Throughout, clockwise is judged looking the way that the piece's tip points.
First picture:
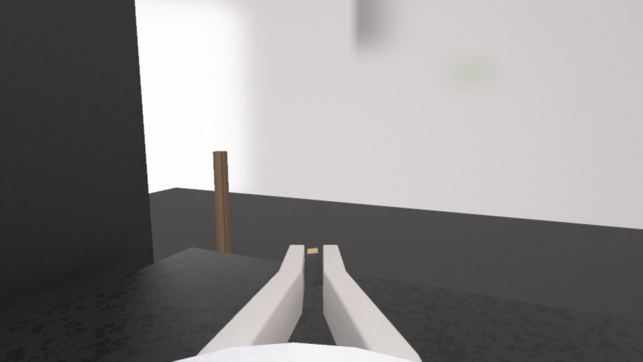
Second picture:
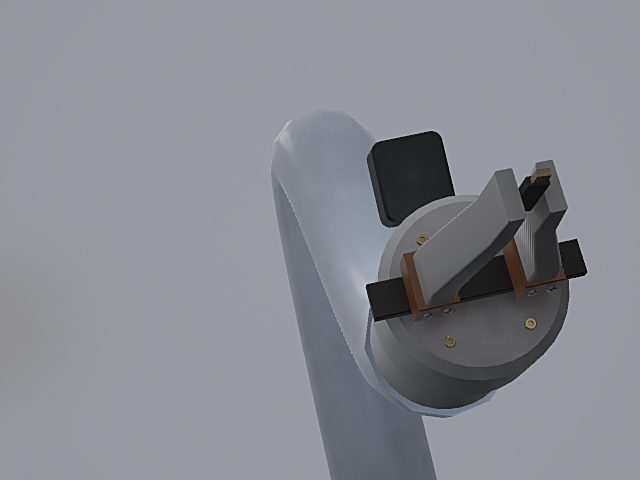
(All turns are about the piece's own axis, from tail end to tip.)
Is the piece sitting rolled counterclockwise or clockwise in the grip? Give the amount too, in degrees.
Counterclockwise, 6°
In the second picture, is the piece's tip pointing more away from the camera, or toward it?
Toward
